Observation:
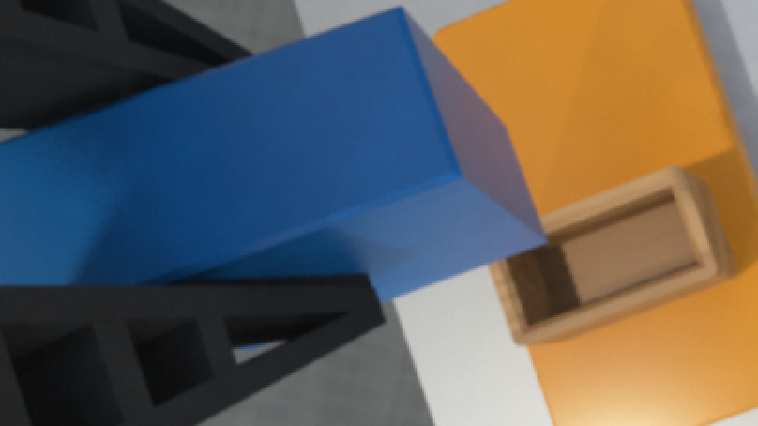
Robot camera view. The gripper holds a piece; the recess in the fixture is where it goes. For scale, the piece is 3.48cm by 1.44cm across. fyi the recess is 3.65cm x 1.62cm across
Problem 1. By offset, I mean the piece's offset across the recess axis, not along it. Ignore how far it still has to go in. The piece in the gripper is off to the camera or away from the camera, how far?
To the camera, 2.1 mm.
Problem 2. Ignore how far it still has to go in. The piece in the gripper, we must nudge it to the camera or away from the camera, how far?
Away from the camera, 2.1 mm.
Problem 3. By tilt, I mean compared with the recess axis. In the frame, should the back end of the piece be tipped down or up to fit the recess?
down
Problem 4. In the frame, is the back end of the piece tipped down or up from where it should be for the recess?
up
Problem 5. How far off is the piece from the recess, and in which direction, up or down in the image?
1.4 mm down
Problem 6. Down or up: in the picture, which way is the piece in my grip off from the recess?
down
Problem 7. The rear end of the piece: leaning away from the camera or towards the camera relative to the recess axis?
towards
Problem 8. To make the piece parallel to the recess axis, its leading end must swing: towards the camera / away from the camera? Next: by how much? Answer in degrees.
towards, 10°
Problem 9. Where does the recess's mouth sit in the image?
(597, 256)
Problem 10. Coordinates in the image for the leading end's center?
(382, 236)
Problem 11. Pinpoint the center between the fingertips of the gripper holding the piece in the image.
(318, 214)
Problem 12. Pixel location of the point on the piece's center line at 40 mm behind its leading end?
(216, 169)
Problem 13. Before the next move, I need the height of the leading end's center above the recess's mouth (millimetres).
87.3 mm
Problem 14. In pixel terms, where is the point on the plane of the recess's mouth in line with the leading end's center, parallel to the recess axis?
(606, 264)
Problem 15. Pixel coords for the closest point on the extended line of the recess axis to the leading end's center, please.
(367, 222)
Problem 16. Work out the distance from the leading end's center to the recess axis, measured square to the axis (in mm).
2.5 mm
